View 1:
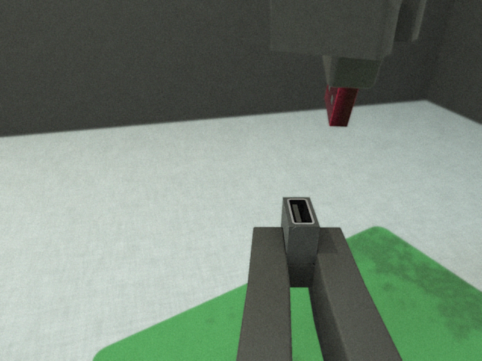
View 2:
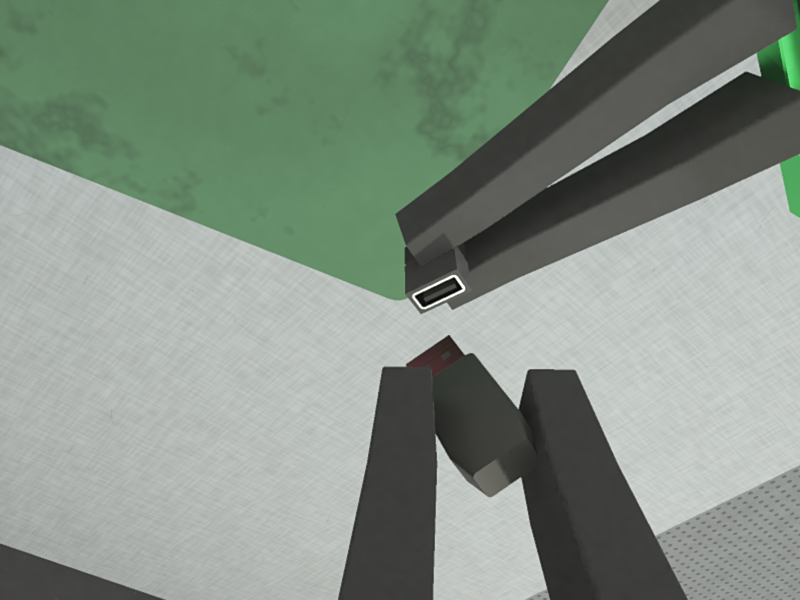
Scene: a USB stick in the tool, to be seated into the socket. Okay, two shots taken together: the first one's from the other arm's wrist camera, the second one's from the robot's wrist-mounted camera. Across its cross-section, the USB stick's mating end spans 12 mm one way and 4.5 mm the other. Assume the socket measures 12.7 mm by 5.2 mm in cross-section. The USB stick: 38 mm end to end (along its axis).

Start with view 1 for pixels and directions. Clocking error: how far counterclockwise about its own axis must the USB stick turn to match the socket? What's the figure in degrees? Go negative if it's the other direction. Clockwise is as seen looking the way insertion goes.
4
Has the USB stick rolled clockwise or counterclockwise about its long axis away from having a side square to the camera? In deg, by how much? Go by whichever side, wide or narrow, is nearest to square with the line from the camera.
counterclockwise, 15°
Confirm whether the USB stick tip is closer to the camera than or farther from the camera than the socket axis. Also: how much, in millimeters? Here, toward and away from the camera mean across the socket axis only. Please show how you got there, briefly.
View 1: tip at (335, 112), socket at (300, 210)
View 2: tip at (431, 355), socket at (438, 292)
Let g be the gap along the axis, d the offset away from view 1's camera, and s the offset to the right in view 1
s ≈ 6.4 mm
In view 1 it looks 26.0 mm out along the axis: 0.84 g + 0.54 d - 0.02 s = 26.0
In view 2 it looks -2.8 mm across the axis (right is positive): -0.98 d - 0.2 s = -2.8
Solving: g = 30.1 mm, d = 1.6 mm
So: farther, 1.6 mm
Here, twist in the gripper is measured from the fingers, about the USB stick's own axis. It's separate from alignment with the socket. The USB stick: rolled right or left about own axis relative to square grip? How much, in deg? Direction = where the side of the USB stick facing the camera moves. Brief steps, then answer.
Across its tip, its midline runs from (326, 111) to (344, 112)
Square in the fingers, that would run from (327, 109) to (343, 115)
So it's rolled about 31° right
So: right, 31°
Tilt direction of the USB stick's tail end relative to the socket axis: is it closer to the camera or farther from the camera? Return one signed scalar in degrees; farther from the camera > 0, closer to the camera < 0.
-20
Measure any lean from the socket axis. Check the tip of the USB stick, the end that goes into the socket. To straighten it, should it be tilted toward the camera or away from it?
Toward the camera
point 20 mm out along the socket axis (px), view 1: (306, 148)
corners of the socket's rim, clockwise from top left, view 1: (288, 199), (305, 199), (312, 223), (294, 223)
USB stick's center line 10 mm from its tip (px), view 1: (344, 78)
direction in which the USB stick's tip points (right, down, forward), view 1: [0.00, 0.66, 0.75]
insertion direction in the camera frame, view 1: [0.00, 0.88, 0.47]
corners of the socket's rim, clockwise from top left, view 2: (413, 295), (454, 276), (463, 289), (423, 308)
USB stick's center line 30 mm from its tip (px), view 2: (488, 440)
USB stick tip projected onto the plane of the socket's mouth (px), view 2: (426, 275)
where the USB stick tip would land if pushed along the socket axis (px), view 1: (322, 210)
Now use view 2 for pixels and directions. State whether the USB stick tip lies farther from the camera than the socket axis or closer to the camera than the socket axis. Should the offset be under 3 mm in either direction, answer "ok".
closer
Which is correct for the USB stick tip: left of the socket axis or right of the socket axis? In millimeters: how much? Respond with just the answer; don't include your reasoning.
left, 2.9 mm
